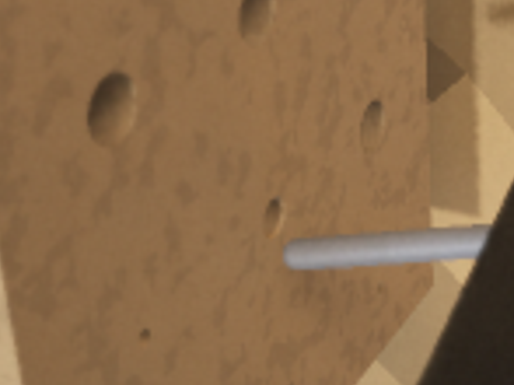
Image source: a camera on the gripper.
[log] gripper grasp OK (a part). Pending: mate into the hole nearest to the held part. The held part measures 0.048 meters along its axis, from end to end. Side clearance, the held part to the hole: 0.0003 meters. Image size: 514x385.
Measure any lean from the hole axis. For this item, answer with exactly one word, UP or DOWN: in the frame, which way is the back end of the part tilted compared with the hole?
UP
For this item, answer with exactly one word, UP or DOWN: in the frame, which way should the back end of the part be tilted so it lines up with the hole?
DOWN
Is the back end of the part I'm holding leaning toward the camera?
Yes.
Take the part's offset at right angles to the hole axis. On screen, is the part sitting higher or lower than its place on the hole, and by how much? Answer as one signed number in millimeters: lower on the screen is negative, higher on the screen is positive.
-4.5 mm
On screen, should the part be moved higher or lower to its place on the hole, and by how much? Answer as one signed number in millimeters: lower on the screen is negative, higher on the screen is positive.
+4.5 mm
